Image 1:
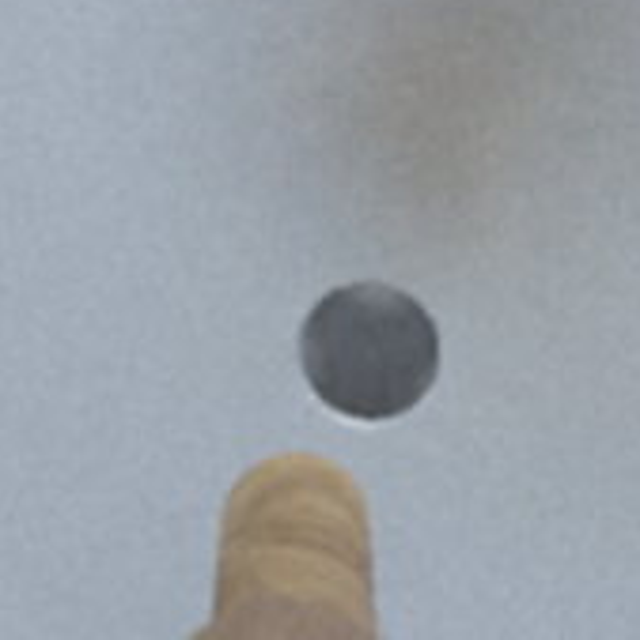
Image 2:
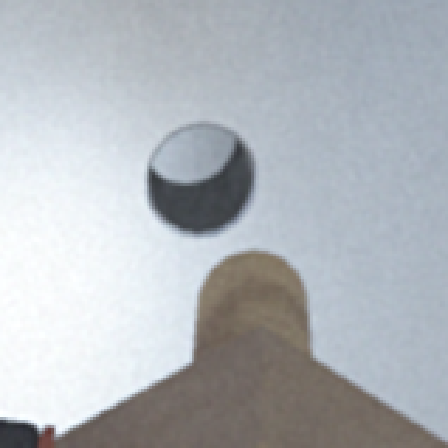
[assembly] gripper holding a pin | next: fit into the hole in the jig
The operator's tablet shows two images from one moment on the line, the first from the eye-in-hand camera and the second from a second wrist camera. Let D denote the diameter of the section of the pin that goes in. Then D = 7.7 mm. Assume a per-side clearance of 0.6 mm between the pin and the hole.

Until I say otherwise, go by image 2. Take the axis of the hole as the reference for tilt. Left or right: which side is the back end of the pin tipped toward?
Left

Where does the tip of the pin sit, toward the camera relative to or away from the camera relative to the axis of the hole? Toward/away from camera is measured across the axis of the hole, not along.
Away

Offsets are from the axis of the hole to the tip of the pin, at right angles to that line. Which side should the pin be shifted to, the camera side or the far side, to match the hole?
The camera side, 2 mm.

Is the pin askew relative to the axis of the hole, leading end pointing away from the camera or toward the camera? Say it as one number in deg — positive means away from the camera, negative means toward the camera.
0
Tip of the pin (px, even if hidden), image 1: [295, 522]
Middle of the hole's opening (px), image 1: [369, 353]
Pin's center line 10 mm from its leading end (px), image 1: [293, 618]
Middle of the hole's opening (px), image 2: [201, 180]
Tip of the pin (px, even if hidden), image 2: [252, 302]
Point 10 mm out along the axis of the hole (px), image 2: [212, 218]
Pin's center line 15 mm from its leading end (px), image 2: [251, 406]
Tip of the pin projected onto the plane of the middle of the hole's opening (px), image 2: [220, 197]
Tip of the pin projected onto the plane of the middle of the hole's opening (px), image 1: [340, 333]

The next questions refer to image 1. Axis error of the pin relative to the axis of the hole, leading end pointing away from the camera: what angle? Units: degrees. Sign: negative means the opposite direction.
+4

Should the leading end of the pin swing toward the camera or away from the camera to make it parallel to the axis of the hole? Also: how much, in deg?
Toward, 4 degrees
